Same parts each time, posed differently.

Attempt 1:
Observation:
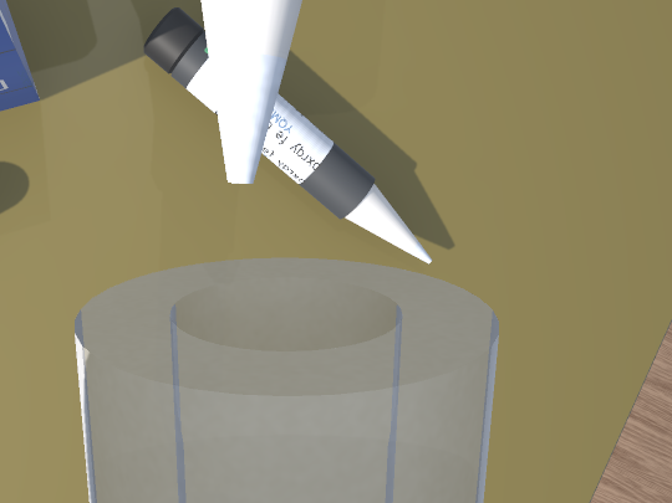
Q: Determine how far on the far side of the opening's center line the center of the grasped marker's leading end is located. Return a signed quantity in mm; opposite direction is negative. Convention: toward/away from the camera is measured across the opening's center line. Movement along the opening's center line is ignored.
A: -5.2
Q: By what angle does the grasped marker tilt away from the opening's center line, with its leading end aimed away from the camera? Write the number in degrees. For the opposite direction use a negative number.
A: -7
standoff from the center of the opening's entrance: 10.3 mm

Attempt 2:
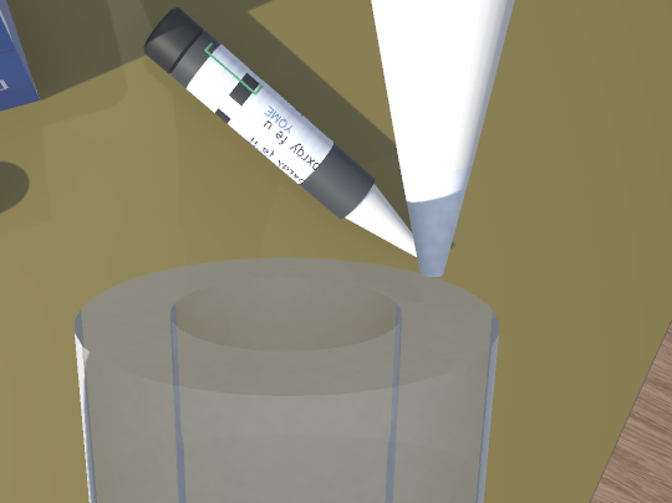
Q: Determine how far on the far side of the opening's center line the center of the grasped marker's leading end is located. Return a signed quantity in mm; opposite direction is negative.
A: -0.4
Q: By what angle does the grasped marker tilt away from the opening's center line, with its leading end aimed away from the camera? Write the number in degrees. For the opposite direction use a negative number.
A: 0
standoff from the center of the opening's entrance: 3.2 mm

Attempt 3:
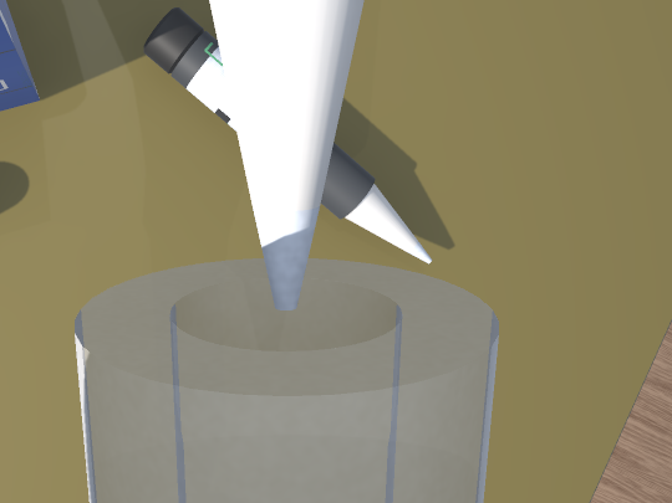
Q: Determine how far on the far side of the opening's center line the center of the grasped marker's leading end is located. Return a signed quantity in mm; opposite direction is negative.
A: 0.0
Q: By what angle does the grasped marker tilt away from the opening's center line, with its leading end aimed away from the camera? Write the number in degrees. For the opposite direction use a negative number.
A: 0
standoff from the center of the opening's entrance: 0.1 mm

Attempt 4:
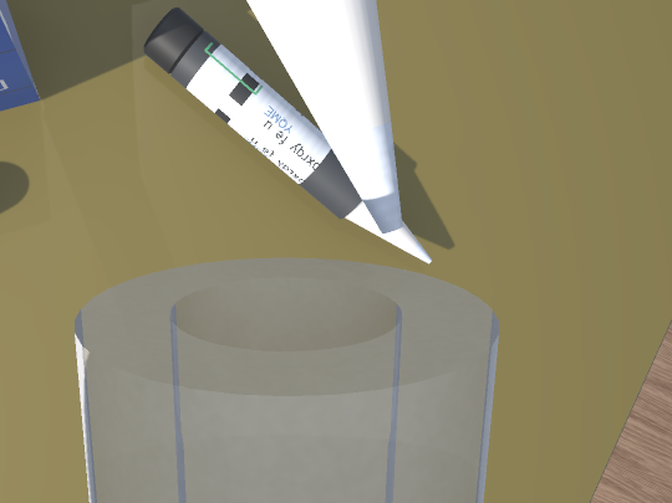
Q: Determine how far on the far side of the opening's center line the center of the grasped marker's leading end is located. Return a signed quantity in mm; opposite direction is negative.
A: 4.1
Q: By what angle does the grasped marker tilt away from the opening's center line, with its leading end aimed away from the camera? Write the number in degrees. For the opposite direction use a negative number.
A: -7
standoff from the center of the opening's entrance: 5.3 mm

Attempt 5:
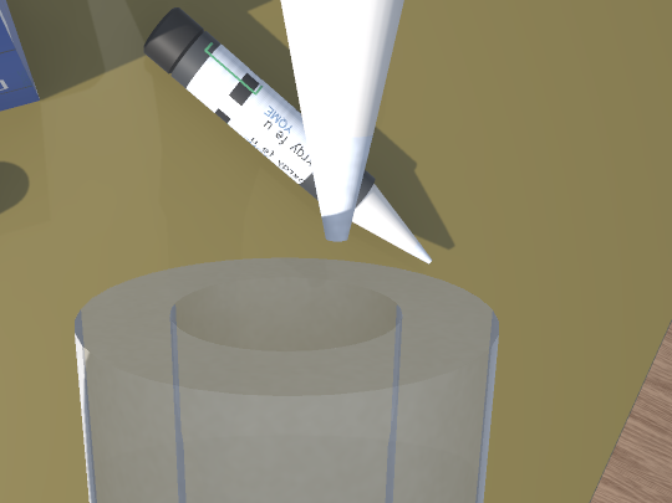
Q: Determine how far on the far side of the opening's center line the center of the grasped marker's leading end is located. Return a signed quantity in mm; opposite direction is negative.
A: 2.2
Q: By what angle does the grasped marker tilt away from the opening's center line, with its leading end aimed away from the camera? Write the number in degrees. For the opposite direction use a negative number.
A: 0
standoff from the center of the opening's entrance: 4.9 mm

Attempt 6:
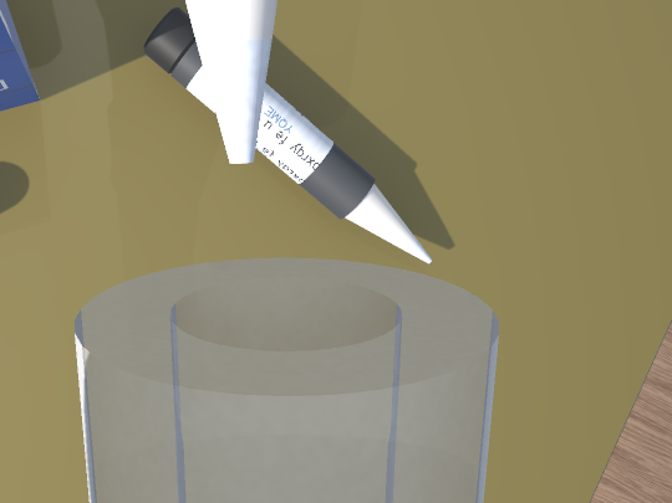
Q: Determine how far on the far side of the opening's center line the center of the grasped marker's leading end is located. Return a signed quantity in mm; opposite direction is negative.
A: -2.0
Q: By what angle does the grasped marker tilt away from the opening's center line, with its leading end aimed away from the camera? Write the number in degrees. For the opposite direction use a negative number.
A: 0
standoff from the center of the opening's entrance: 11.3 mm

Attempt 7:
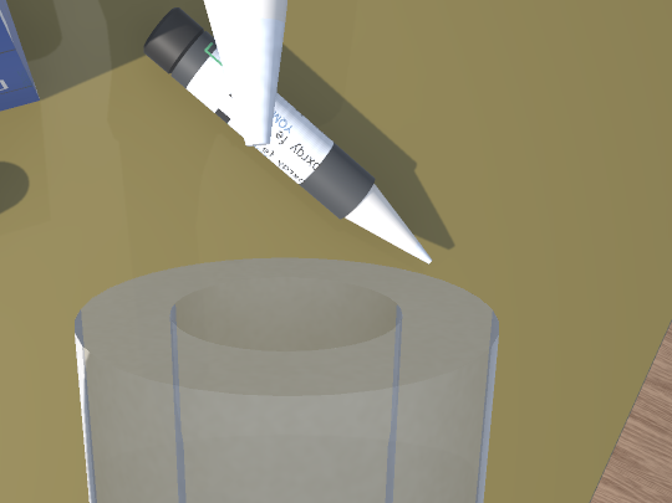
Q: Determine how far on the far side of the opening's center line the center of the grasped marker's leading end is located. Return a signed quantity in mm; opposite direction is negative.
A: -1.4
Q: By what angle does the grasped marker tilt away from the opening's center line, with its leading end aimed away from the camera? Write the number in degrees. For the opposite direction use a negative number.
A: -11
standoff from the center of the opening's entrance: 12.3 mm

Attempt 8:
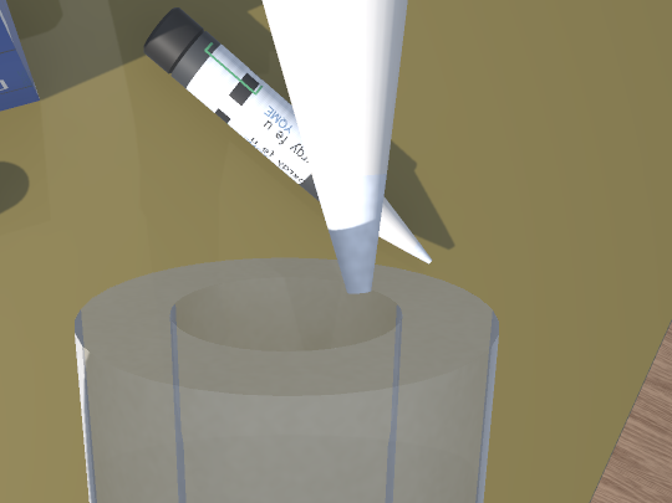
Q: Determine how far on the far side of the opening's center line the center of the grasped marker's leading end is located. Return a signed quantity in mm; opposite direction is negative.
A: -4.0
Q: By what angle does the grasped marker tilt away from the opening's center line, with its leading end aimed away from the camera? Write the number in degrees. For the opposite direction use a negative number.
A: -10
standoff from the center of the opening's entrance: 2.7 mm
